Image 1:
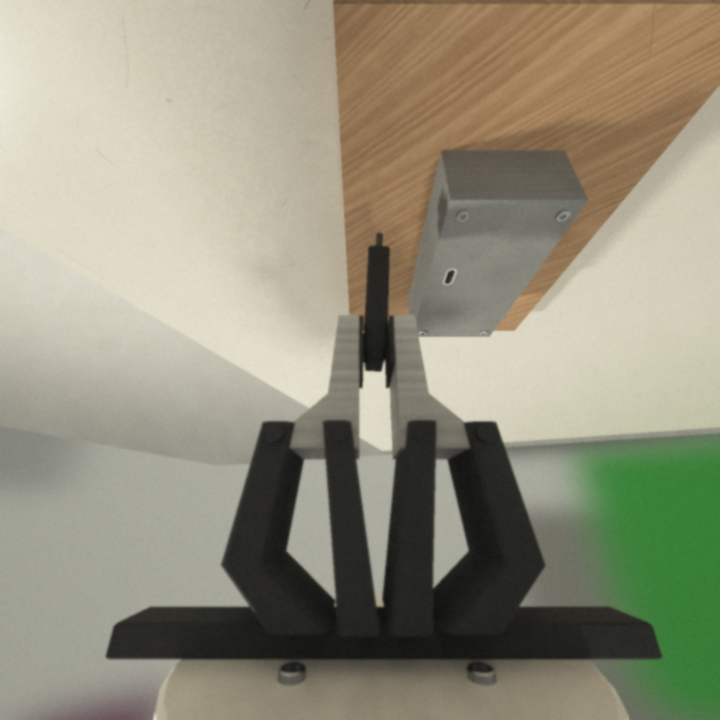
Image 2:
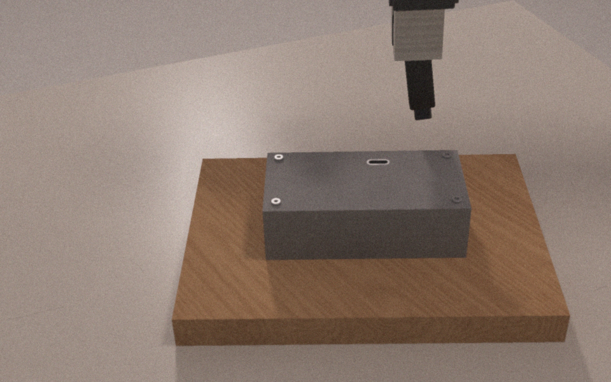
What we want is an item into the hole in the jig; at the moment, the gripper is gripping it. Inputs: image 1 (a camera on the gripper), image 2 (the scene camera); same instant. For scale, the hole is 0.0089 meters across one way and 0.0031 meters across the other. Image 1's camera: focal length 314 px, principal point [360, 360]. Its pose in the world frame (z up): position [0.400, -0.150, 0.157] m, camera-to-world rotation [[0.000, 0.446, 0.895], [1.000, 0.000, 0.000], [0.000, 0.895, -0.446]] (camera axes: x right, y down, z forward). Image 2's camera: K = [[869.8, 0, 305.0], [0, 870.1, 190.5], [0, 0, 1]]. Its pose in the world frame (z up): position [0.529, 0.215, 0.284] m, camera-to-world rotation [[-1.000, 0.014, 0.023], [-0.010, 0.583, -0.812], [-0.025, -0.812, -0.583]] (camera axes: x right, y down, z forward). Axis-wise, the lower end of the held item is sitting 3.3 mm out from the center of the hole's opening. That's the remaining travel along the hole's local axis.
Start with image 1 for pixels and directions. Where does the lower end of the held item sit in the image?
[378, 240]
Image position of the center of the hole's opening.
[449, 277]
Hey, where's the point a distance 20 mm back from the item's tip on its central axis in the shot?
[377, 288]
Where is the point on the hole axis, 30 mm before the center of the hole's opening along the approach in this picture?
[459, 337]
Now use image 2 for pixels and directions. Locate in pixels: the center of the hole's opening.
[378, 162]
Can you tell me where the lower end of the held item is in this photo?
[423, 118]
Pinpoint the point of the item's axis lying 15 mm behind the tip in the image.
[420, 90]
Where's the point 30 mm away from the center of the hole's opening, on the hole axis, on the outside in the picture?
[379, 104]
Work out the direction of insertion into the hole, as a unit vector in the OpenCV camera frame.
[0.02, 0.81, 0.58]
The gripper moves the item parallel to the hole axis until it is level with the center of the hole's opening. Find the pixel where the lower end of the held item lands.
[422, 124]
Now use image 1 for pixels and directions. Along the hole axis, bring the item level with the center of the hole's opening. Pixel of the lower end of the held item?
[378, 233]
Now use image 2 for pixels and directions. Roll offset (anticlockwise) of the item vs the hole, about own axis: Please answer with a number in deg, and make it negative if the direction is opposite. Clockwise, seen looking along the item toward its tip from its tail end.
0
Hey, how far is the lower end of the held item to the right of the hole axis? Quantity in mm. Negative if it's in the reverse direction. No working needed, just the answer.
+19.9
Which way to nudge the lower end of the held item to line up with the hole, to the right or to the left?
Left
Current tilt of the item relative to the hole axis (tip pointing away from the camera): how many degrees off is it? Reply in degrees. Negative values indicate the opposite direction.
-2
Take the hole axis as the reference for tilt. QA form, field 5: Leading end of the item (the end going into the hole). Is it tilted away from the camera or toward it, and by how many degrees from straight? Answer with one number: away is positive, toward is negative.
-2°
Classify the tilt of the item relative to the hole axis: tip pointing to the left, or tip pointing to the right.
Right
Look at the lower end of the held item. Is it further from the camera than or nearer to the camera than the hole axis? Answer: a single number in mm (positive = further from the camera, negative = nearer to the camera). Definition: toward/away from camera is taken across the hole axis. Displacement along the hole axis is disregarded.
+34.0
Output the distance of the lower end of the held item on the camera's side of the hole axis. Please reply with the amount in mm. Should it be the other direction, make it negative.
-34.0
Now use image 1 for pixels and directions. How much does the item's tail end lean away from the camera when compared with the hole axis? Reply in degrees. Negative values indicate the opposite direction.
+7
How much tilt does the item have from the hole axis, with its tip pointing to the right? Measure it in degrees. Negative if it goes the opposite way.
+5
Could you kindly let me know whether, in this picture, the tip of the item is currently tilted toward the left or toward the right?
The tip is tilted toward the right.
